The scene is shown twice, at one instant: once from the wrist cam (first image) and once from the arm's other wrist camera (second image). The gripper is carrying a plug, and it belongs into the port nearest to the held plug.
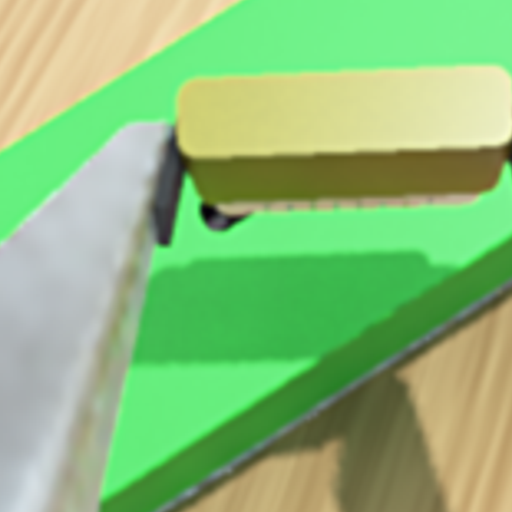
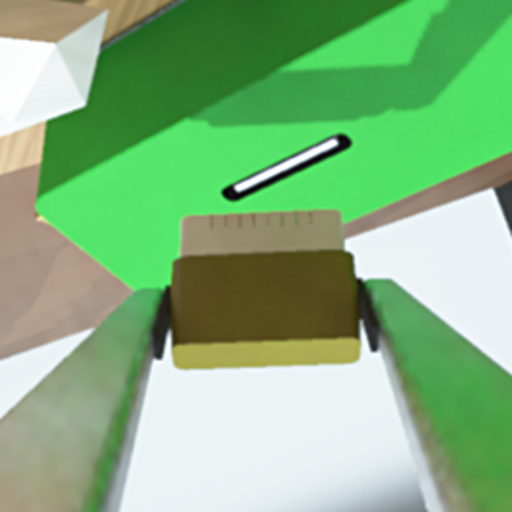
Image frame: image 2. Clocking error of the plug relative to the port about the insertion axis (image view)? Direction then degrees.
CW 31 deg
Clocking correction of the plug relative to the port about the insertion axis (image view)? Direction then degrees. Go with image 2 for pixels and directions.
CCW 31 deg
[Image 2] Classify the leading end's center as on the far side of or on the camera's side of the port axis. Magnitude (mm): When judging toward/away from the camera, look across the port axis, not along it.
camera's side, 10 mm
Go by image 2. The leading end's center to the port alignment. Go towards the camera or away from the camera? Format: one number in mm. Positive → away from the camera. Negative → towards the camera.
10
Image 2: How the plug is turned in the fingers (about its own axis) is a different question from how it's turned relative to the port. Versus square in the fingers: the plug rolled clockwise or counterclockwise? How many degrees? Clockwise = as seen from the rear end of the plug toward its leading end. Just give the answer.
0 degrees
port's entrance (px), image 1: (304, 157)
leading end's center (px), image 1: (347, 189)
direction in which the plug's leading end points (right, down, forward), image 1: [0.06, 0.22, 0.97]
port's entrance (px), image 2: (284, 168)
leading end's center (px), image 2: (261, 219)
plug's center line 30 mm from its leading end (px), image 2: (265, 350)
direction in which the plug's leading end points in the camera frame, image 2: [0.00, -0.83, 0.55]
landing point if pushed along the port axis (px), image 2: (257, 134)
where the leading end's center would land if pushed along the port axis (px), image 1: (349, 233)
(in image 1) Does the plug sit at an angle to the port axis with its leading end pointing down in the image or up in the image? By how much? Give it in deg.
0 degrees
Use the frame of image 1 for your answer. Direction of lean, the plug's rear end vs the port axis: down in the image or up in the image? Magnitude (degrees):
0 degrees
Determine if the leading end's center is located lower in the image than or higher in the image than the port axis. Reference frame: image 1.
lower
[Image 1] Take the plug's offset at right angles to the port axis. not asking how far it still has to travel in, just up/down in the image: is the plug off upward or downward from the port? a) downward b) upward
a
